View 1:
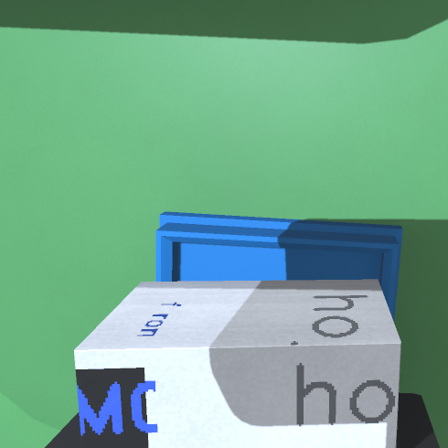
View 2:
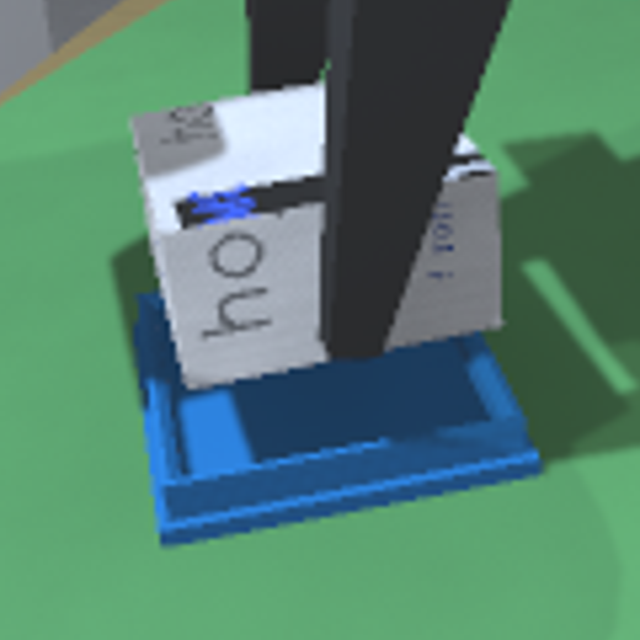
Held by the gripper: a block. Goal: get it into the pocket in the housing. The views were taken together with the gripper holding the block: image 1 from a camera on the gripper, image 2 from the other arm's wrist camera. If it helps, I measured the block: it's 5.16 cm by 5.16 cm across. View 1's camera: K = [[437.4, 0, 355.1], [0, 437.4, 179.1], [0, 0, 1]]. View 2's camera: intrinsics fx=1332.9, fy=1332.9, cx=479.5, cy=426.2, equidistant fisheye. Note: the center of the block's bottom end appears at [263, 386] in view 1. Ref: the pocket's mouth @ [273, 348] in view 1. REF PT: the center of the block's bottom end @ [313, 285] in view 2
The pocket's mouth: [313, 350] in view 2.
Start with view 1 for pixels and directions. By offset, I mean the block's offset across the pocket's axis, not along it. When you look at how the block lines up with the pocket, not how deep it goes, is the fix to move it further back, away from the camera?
No

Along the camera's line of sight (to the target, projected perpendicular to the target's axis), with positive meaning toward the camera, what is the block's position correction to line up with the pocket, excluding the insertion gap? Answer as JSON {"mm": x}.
{"mm": 1.2}

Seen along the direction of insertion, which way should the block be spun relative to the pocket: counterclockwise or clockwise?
It should be spun clockwise.

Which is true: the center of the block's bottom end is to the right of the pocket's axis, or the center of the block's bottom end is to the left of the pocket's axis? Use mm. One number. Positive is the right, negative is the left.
-0.1

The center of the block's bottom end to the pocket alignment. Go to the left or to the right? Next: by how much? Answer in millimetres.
0.1 mm right

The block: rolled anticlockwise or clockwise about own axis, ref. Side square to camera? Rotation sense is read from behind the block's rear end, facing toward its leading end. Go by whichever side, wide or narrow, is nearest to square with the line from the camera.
anticlockwise

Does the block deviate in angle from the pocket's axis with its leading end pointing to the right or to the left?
left

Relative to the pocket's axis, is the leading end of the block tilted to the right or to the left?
left
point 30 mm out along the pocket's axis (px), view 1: [251, 432]
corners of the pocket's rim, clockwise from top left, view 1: [169, 244], [384, 256], [368, 443], [168, 437]
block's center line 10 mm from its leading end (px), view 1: [258, 416]
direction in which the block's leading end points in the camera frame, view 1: [-0.09, -0.16, 0.98]
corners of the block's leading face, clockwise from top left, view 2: [151, 250], [415, 201], [502, 326], [187, 390]
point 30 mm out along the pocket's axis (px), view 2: [298, 203]
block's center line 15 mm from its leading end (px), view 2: [304, 207]
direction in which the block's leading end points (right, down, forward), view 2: [0.03, 0.82, 0.57]
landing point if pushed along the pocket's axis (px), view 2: [320, 350]
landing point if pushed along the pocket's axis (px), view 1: [272, 352]

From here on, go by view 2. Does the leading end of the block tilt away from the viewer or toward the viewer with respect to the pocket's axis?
toward

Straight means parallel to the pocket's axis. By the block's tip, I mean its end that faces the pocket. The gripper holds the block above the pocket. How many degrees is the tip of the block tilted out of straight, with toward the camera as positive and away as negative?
+3.1°
